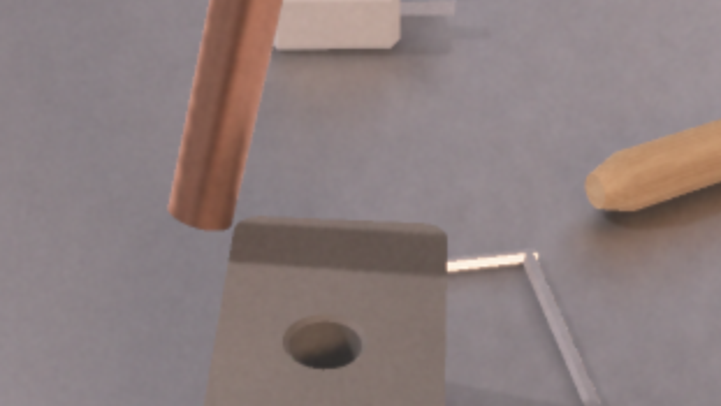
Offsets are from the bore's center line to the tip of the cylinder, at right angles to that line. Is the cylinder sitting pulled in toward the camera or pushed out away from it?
Pushed out away from the camera, 34 mm.
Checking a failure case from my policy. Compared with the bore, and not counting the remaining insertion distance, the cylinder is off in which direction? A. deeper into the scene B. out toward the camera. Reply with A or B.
A
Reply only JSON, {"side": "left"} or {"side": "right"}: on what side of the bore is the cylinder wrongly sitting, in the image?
{"side": "left"}
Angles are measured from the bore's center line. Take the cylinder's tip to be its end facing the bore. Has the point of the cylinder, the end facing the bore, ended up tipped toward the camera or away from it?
Toward the camera
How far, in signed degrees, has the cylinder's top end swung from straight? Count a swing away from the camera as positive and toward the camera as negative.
+11°
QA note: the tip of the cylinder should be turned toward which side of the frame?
Right
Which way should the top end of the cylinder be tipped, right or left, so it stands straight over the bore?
It should be tipped left.
